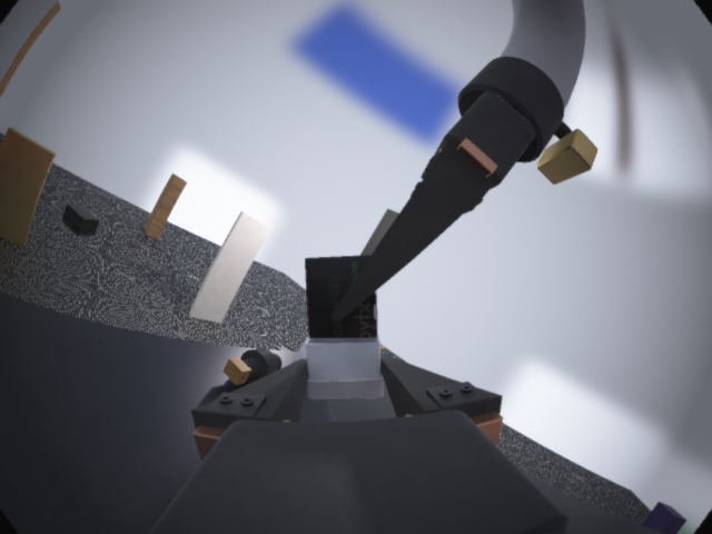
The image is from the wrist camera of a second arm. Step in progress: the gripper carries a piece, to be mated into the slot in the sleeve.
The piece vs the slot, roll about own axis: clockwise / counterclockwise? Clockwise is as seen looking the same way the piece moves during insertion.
Clockwise
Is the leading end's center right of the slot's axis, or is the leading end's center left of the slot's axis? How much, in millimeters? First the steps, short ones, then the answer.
Leading end at [345, 333], slot at [343, 335]
Gap along the axis ≈ 2.6 mm
Pushed straight in, it lands at [345, 336]
Its miss has a component of 2.2 px right
Scale that way ≈ 1.54 px/mm
Offset = 2.2 / 1.54 = 1.4 mm
Final answer: Right, 1.4 mm
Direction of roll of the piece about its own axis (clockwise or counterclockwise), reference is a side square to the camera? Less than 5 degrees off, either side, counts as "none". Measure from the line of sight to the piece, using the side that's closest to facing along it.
Clockwise
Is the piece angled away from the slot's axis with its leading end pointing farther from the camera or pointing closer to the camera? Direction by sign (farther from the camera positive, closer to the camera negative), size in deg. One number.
-3
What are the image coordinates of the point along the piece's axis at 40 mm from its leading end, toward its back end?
[342, 270]
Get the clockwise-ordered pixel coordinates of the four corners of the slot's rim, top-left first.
[314, 330], [374, 328], [378, 341], [307, 343]
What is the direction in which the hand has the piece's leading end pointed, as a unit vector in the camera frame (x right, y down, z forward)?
[0.04, 1.00, -0.01]
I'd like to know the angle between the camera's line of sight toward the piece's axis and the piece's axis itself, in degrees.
77 degrees
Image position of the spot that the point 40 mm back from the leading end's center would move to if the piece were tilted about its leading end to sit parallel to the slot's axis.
[342, 271]
